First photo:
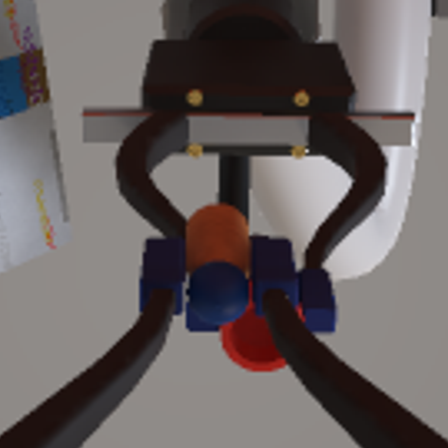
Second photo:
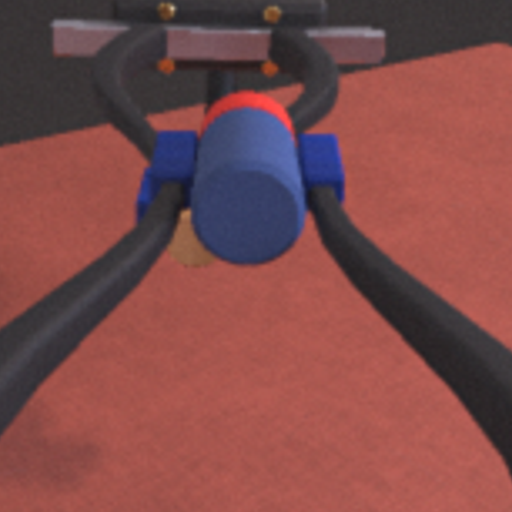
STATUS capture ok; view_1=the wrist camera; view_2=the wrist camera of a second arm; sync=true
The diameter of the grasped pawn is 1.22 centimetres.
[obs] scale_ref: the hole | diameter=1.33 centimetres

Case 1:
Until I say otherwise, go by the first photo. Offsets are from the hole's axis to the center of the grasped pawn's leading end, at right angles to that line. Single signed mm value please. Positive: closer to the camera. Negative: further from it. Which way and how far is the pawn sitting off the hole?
23.9
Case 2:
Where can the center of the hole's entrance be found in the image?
(263, 334)
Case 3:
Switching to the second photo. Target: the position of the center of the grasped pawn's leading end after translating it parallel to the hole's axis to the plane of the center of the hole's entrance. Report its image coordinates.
(194, 247)
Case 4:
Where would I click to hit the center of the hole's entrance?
(246, 136)
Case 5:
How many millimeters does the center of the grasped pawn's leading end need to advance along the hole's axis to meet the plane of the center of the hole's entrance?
2.4 mm
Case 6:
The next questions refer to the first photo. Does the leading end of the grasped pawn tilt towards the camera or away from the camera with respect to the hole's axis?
Towards
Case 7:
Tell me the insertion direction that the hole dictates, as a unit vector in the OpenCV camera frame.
[0.02, -0.37, 0.93]
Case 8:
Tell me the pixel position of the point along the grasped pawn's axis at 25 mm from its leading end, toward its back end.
(218, 296)
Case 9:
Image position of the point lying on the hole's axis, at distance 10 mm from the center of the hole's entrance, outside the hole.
(265, 357)
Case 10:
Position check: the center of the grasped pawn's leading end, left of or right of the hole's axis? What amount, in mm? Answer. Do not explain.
Left, 7.9 mm
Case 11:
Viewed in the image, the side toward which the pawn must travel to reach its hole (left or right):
Right
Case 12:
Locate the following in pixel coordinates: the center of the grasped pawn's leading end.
(217, 231)
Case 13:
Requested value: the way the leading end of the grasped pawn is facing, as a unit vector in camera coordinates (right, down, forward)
[0.01, -0.47, 0.88]
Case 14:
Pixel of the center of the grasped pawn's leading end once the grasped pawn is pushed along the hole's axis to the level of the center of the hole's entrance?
(217, 227)
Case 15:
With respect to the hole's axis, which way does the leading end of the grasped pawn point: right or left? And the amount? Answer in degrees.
0°
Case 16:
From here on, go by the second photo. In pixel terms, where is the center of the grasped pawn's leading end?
(194, 242)
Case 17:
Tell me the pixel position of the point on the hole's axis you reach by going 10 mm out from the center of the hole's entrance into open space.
(246, 120)
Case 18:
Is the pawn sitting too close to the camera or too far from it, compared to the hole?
Too far
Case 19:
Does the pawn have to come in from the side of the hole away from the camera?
Yes
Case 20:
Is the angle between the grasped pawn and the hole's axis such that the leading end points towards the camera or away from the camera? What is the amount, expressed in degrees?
Can't tell exactly from this view: probably between 14° towards and 15° away. A closer look or another angle would help.
